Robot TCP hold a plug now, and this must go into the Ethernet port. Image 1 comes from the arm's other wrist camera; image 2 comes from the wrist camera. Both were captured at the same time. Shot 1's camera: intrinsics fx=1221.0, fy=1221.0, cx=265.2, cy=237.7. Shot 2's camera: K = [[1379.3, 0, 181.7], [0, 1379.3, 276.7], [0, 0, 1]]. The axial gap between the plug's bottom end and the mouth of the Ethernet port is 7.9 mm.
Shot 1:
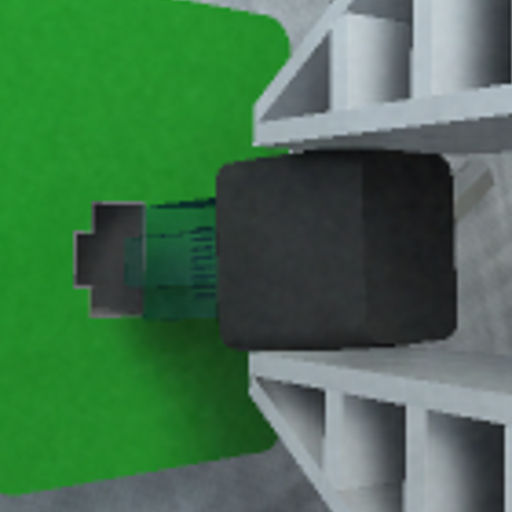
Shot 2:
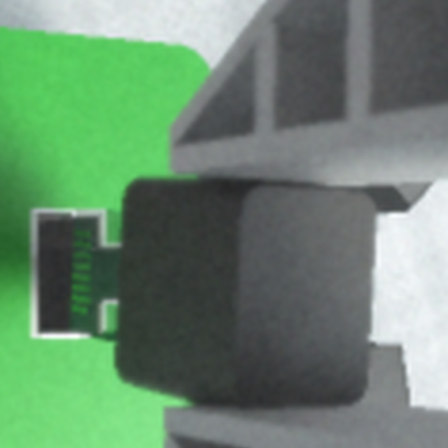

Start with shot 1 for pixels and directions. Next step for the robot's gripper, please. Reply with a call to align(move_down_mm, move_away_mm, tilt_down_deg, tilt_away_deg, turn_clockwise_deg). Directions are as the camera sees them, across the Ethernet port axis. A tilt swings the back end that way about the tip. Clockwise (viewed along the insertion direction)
align(-0.2, 0.0, 4, 2, -1)
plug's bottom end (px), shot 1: x=165, y=263
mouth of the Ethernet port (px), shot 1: x=118, y=259
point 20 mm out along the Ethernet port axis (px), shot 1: x=247, y=265
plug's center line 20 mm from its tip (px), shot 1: x=301, y=253
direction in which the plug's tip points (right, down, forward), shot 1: [-0.69, 0.06, 0.72]
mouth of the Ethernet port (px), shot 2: x=68, y=273
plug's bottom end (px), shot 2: x=102, y=270
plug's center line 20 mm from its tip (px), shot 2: x=214, y=286
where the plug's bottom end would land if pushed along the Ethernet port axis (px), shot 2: x=68, y=272
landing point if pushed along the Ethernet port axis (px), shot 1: x=118, y=261
